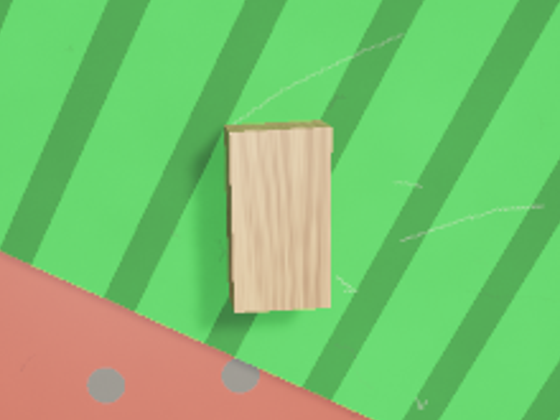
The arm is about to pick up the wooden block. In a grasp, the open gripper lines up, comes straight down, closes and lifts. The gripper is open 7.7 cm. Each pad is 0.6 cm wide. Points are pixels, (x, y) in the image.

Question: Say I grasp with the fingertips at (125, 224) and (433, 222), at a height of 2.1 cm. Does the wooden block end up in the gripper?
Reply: No.
